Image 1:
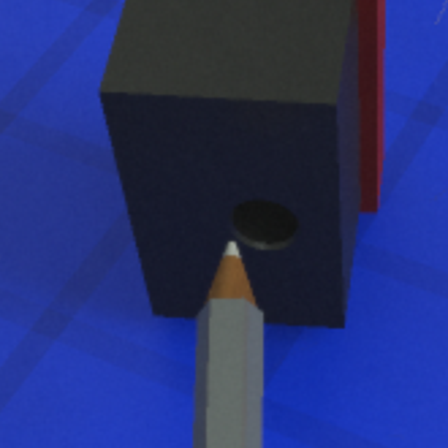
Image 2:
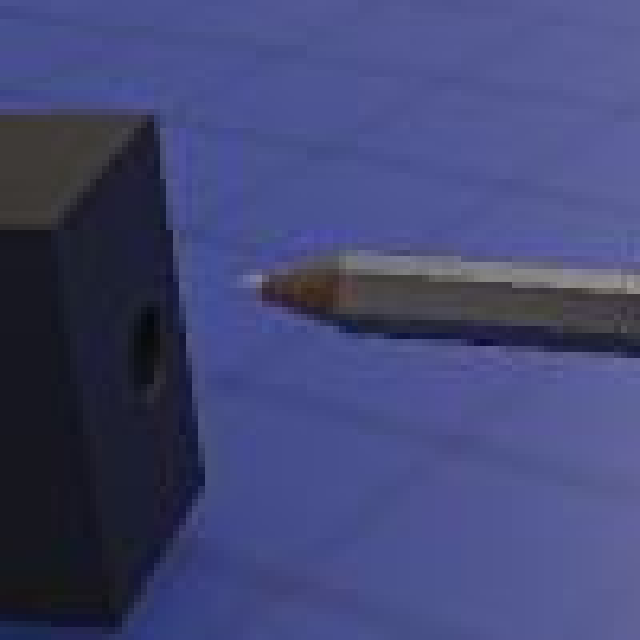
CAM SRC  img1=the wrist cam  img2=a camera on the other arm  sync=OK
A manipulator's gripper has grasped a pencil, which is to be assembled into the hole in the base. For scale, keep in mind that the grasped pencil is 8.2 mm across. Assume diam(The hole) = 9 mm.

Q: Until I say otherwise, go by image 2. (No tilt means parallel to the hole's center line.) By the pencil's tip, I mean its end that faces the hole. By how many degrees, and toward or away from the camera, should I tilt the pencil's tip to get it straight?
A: 9 degrees, away from the camera.
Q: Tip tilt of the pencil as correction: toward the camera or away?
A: As correction, the tip should be tilted 9° away from the camera.
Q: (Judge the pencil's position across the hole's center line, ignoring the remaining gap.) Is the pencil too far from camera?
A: No
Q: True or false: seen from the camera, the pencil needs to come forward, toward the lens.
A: False
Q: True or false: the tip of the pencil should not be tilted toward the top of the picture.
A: True
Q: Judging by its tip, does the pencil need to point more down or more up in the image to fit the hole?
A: down
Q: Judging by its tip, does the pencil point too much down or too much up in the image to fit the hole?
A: up
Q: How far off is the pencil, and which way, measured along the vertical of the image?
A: 7 mm toward the top
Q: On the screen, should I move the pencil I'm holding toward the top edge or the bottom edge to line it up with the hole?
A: bottom
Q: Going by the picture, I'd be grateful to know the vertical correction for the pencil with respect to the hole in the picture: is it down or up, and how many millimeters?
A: Down, 7 mm
